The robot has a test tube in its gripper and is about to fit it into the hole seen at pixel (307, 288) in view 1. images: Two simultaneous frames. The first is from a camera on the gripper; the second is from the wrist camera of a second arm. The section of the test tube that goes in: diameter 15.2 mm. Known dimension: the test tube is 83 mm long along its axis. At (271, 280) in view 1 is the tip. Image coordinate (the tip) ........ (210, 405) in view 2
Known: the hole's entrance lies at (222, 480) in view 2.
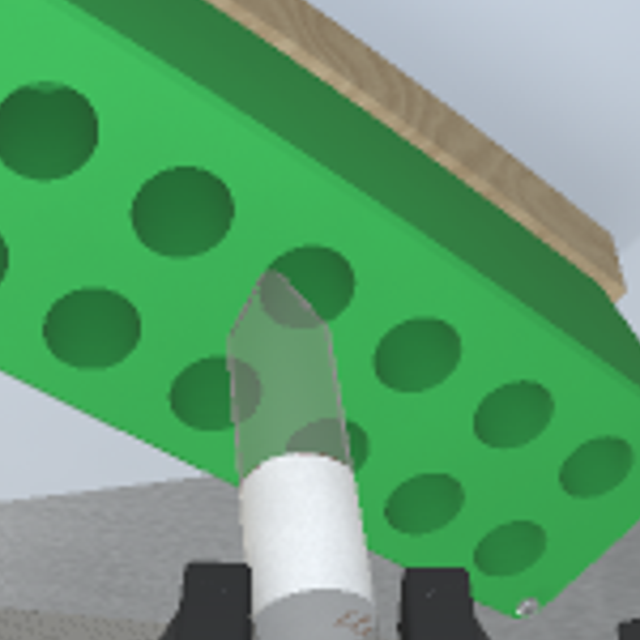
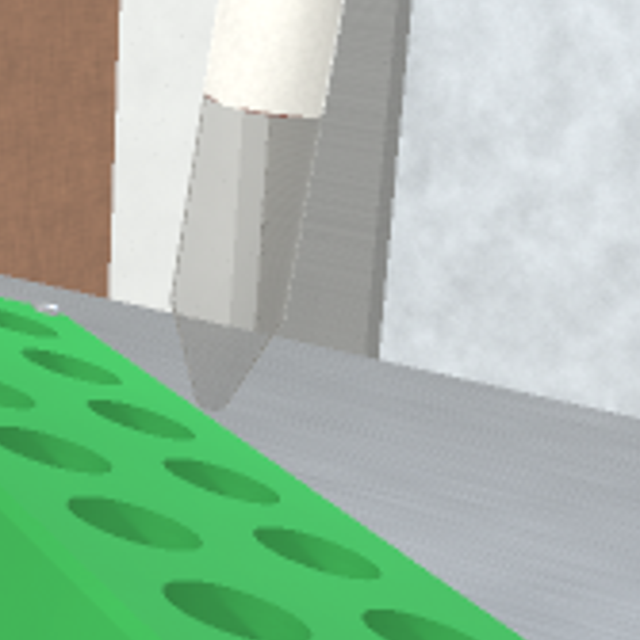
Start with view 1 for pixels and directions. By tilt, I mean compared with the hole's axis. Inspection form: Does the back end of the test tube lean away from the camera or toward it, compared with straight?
The back end leans 9° away from the camera.
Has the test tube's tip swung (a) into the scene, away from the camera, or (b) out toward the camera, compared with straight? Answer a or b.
b
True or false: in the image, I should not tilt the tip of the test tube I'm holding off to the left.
False
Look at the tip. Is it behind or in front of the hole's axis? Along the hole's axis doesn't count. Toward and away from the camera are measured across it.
In front
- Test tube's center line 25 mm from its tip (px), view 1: (286, 399)
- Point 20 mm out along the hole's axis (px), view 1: (332, 357)
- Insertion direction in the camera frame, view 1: [-0.18, -0.61, 0.77]
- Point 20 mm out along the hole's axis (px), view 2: (269, 336)
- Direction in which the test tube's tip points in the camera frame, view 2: [-0.16, 0.91, 0.39]
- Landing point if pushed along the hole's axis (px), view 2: (193, 456)
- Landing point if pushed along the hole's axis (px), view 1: (263, 256)
